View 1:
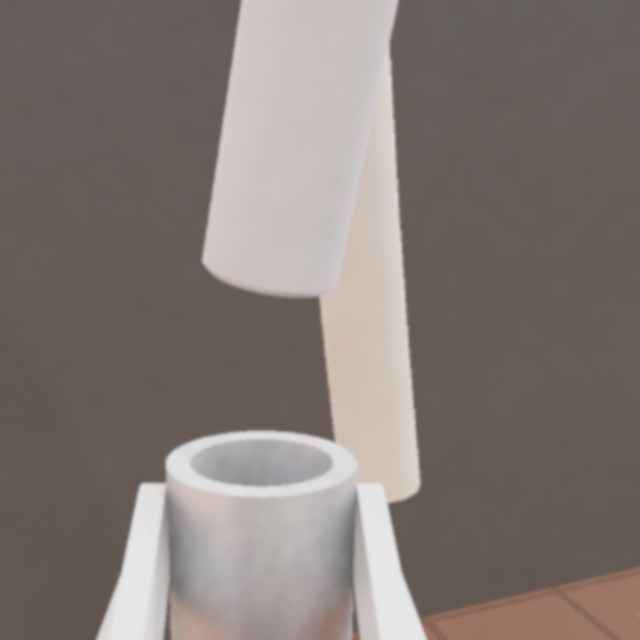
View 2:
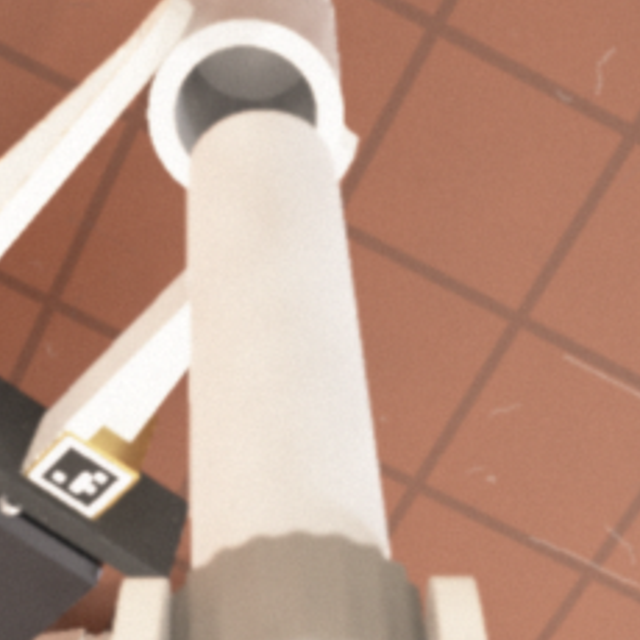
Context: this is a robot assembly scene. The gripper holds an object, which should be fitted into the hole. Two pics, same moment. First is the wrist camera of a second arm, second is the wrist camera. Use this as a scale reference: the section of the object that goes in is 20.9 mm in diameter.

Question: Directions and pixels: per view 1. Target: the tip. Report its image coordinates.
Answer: [269, 276]
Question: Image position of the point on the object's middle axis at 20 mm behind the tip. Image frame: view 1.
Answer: [293, 144]
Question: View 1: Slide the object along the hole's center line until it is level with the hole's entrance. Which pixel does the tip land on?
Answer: [268, 454]
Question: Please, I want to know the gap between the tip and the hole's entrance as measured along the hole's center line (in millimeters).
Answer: 29
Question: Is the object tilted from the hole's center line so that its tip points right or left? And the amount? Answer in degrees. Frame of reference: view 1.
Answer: 10° left
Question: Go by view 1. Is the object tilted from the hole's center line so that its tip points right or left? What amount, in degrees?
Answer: 10° left
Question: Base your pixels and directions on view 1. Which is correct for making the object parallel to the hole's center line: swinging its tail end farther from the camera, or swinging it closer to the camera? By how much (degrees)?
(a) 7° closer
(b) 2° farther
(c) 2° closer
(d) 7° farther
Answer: d
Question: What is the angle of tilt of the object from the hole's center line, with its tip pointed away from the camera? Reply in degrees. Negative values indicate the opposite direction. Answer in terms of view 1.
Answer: 7
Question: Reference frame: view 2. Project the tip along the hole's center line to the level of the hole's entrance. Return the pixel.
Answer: [264, 106]
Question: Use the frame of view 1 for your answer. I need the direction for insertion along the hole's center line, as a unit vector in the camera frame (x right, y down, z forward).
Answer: [0.00, 0.96, 0.29]
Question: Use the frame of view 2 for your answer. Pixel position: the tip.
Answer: [261, 172]
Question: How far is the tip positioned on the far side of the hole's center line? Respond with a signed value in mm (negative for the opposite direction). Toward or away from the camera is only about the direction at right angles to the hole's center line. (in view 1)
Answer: 3
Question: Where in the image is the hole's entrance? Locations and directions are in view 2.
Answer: [245, 117]
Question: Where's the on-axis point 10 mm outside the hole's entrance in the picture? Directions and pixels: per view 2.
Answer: [244, 138]
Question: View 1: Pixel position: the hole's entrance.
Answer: [261, 461]
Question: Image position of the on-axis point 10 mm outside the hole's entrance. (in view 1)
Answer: [261, 400]
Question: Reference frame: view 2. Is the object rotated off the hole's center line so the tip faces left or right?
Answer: left
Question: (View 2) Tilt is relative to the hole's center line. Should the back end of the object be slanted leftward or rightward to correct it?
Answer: It should be slanted leftward.
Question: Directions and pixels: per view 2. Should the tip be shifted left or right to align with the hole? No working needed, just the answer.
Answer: left
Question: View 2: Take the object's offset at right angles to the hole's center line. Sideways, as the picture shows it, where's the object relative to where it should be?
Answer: Too far right
